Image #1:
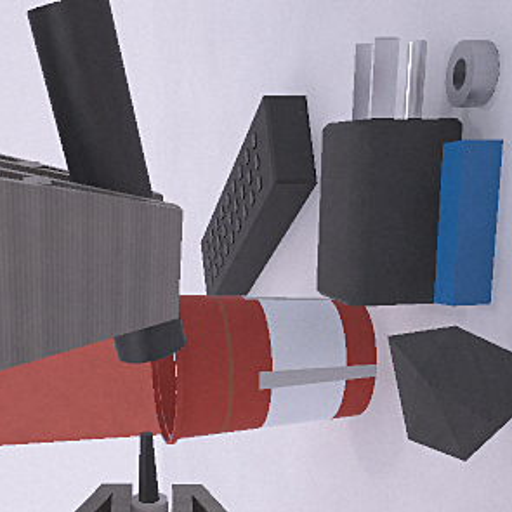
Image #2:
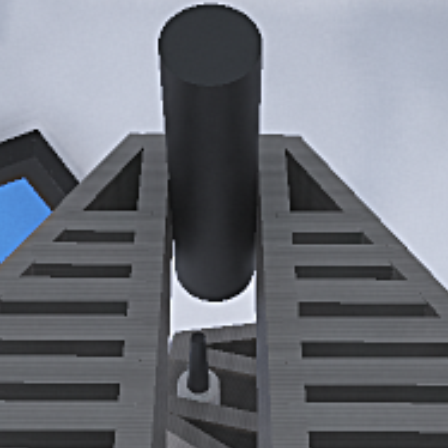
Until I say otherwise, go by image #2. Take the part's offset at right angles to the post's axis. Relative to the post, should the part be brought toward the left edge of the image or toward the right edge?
It should be brought toward the left edge.

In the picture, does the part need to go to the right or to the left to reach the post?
It needs to go to the left.

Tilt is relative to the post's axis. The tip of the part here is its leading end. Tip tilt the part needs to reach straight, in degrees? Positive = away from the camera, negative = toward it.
-11°

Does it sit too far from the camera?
Yes.

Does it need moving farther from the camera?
No.
